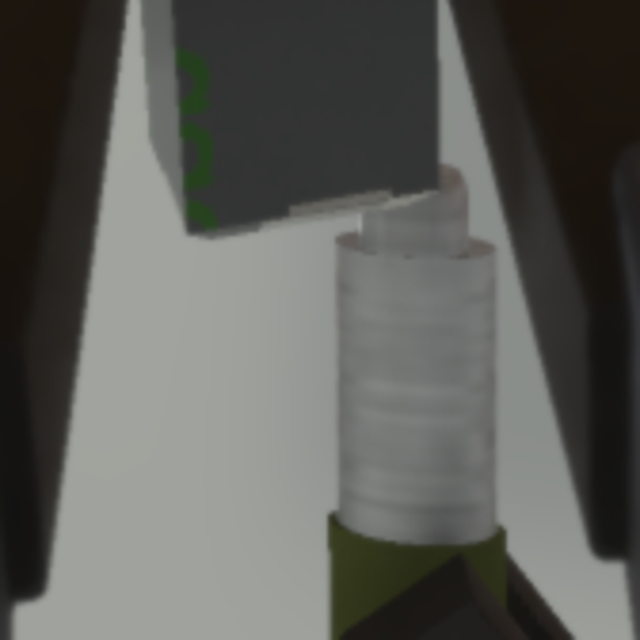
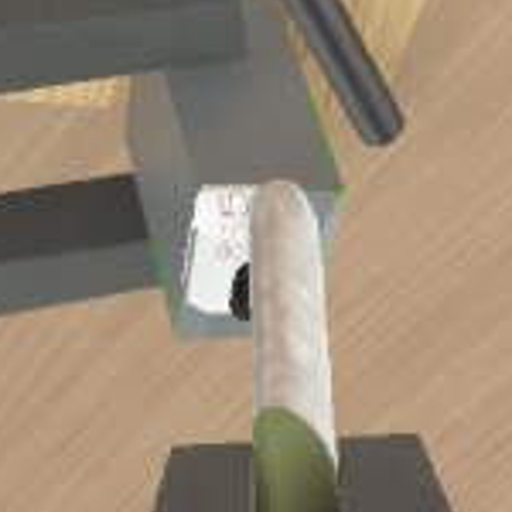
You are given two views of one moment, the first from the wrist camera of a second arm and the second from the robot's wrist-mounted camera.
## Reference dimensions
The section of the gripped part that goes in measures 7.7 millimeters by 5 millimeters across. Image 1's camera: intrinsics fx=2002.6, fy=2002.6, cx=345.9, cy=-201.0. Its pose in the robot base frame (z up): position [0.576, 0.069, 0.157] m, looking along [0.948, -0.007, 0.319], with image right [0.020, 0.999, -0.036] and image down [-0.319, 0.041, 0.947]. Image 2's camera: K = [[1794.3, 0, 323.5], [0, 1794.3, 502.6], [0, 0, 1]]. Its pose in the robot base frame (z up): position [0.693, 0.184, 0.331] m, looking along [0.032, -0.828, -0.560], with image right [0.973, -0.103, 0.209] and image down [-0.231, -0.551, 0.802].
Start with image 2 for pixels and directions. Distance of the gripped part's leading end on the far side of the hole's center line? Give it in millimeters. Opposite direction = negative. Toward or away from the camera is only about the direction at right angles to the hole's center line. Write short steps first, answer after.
Image 2: tip at [282, 208], hole at [259, 289]
Image 1: tip at [414, 172], hole at [282, 191]
Let g be the gap along the axis, d the offset away from image 2's camera, and s the offset to the right in image 2
s ≈ 3.9 mm
In image 2 it looks -5.9 mm out along the axis: 0.71 g + 0.7 d - 0.01 s = -5.9
In image 1 it looks 9.3 mm across the axis (right is positive): -0.99 d + 0.15 s = 9.3
Solving: g = 0.4 mm, d = -8.8 mm
Final answer: -8.8
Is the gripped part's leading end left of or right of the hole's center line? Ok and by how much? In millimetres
right, 3.9 mm
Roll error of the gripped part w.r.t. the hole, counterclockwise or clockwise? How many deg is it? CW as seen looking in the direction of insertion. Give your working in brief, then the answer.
Across its tip, its midline runs from [258, 214] to [307, 202]
Matched to the hole, that would run from [257, 206] to [308, 210]
So it's rolled about 27° counterclockwise
Final answer: counterclockwise, 27°
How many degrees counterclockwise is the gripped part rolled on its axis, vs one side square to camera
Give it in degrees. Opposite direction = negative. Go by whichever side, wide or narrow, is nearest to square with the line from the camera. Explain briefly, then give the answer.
Across its tip, its midline runs from [258, 214] to [307, 202]
Square to the camera, that would run from [257, 209] to [308, 207]
So it's rolled about 16° counterclockwise
Final answer: 16
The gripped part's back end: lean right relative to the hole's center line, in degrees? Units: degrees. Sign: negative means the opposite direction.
-10
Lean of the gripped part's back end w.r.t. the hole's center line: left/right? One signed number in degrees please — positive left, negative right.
10
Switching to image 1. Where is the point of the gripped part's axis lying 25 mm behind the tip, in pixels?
[416, 503]
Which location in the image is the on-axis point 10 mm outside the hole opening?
[287, 315]
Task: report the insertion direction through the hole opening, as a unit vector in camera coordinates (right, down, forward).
[-0.03, -0.94, -0.34]
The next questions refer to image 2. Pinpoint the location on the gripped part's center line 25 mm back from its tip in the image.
[295, 441]
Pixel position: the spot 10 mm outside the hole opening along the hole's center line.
[284, 370]
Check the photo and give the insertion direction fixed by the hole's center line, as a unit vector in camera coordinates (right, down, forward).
[-0.23, -0.76, 0.61]
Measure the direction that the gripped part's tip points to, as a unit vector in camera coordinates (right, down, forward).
[-0.05, -0.80, 0.60]
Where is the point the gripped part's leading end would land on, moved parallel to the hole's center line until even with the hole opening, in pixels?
[281, 204]
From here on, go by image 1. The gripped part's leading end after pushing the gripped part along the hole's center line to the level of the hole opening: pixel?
[414, 165]
